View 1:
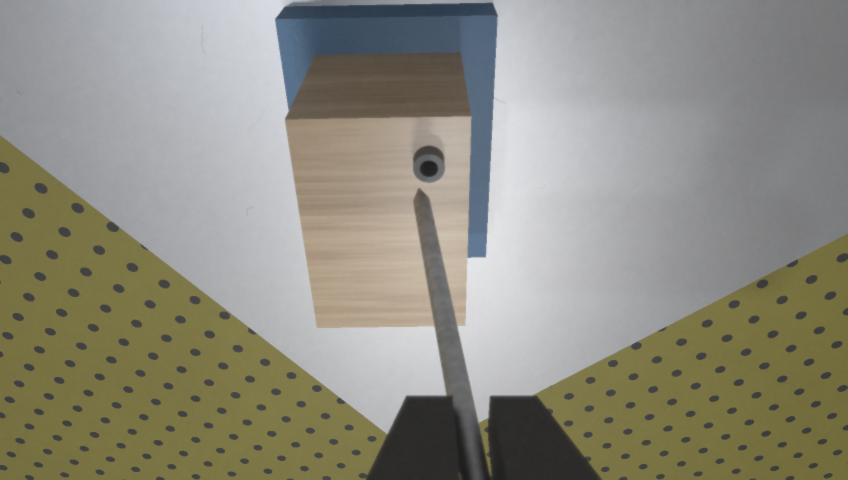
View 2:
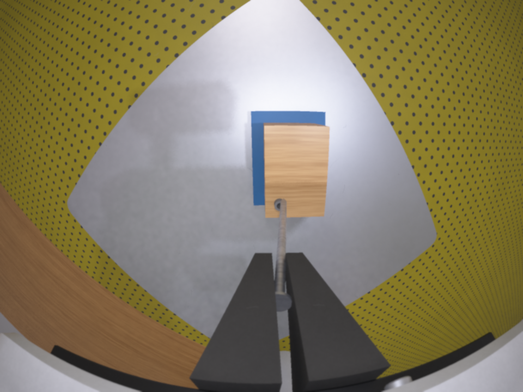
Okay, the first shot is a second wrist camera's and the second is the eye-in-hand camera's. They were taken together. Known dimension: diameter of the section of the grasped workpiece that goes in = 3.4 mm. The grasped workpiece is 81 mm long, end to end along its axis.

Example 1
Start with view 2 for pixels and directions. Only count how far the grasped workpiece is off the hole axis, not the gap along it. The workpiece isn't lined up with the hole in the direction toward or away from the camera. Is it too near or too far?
Too near
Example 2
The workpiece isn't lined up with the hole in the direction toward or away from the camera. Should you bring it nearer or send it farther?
Farther
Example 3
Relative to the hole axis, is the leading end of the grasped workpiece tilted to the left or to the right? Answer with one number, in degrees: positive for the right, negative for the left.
5.7
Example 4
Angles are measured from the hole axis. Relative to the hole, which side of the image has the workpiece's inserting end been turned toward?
Right
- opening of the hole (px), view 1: [428, 168]
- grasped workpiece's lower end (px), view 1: [419, 189]
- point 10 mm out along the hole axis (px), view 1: [429, 193]
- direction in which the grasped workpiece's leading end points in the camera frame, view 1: [-0.10, -0.56, 0.82]
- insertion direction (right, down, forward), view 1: [0.00, -0.56, 0.83]
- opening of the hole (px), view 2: [279, 206]
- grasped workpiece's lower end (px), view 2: [283, 198]
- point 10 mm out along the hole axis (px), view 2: [281, 213]
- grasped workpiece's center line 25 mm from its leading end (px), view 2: [282, 217]
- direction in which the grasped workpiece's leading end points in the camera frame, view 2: [0.10, -0.35, 0.93]
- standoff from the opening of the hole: 0.2 mm
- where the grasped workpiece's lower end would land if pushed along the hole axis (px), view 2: [283, 198]
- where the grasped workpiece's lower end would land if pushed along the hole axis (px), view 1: [419, 188]
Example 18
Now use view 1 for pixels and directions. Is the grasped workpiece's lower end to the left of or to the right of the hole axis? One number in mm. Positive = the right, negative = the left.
-2.0
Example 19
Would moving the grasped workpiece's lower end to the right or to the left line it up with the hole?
right
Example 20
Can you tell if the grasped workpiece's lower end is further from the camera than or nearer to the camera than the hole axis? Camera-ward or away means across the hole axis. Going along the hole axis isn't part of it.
further
